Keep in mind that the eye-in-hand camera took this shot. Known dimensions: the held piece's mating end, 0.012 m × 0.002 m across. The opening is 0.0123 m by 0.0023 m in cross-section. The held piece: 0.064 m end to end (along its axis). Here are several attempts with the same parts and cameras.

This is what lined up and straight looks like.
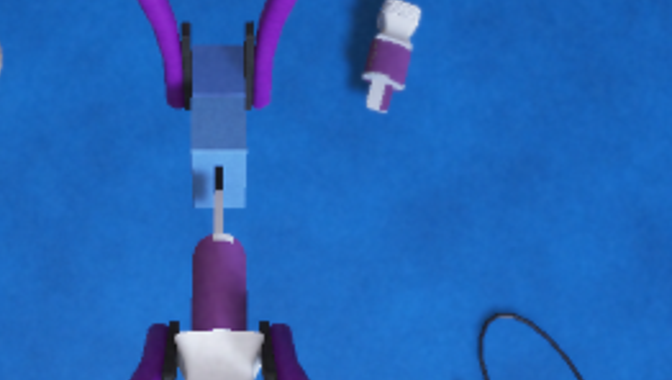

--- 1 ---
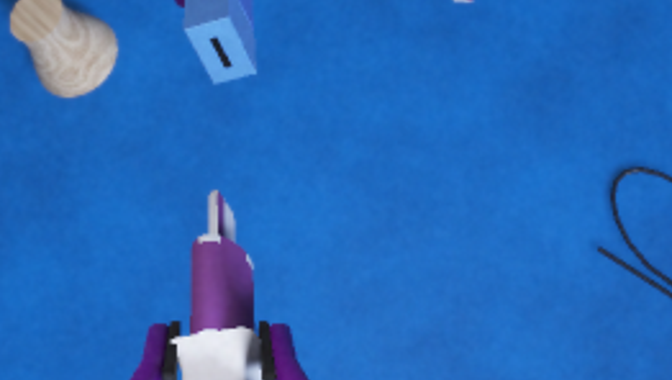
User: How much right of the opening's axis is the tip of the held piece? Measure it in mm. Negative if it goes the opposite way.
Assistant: -0.1
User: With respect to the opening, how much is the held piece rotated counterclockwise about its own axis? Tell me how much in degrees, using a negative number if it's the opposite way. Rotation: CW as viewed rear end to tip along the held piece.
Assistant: 0
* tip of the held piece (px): [222, 202]
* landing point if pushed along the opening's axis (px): [220, 52]

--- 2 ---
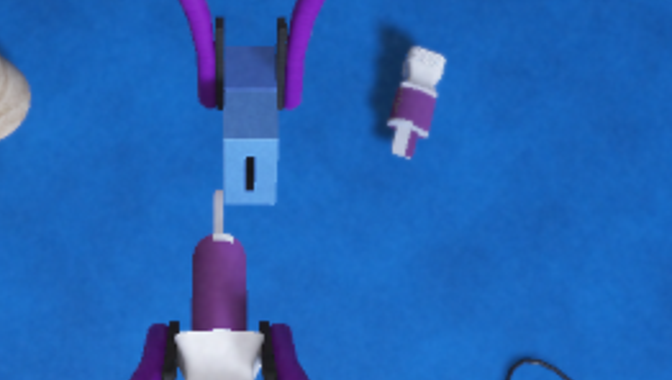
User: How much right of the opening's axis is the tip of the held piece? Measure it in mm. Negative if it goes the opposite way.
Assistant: -7.3
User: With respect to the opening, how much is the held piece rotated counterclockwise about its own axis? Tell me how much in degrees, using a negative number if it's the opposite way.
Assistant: 0
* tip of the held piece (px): [219, 202]
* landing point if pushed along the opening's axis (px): [219, 178]

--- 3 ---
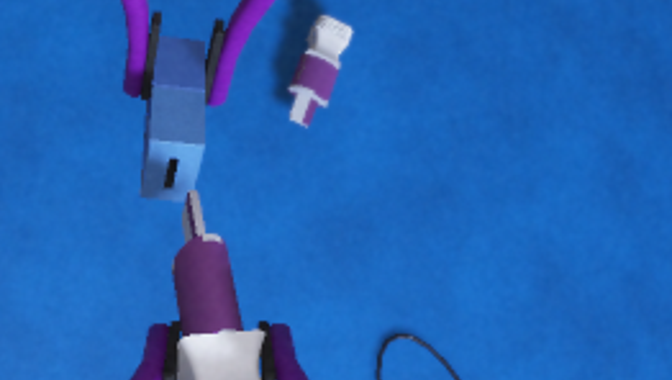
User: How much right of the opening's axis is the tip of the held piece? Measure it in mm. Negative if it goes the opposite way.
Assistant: 4.4
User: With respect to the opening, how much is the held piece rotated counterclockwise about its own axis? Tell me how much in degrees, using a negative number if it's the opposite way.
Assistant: -1
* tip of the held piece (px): [188, 202]
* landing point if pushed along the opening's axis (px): [189, 174]

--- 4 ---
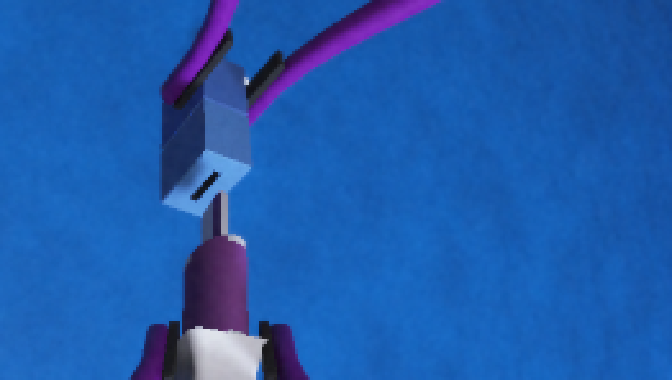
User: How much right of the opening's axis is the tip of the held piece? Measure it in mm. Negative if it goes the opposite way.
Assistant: 2.2
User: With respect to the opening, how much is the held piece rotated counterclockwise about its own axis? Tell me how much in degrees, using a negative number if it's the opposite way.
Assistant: 9
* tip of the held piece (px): [214, 202]
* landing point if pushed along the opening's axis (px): [213, 177]

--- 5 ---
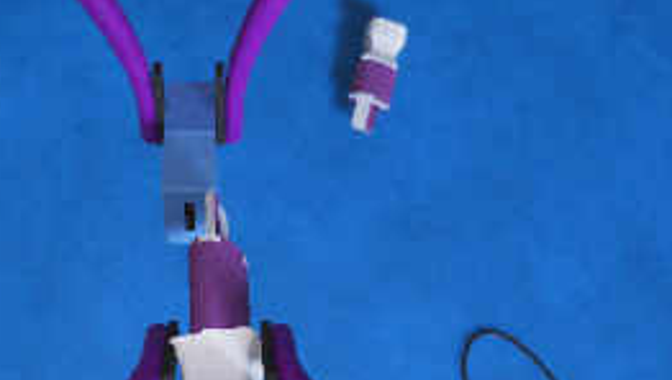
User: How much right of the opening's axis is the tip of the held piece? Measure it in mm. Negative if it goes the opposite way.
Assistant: 6.4
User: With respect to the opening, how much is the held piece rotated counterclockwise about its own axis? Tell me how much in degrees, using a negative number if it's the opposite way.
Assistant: 15
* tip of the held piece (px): [216, 202]
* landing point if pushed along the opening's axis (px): [216, 196]

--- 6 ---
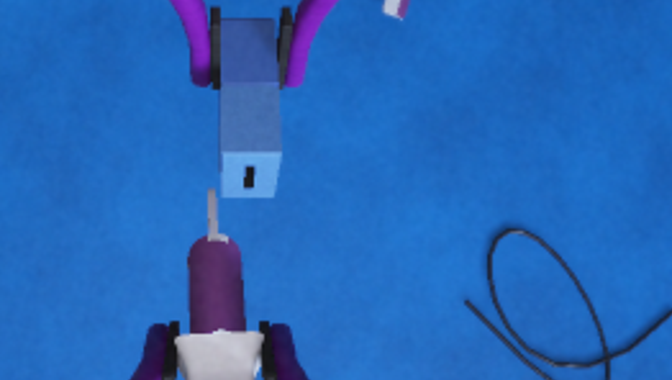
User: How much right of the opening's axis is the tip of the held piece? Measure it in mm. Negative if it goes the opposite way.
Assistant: -8.8
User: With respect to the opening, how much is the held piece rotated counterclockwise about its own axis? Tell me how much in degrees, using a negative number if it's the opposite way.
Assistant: 1
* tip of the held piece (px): [211, 201]
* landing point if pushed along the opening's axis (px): [211, 194]
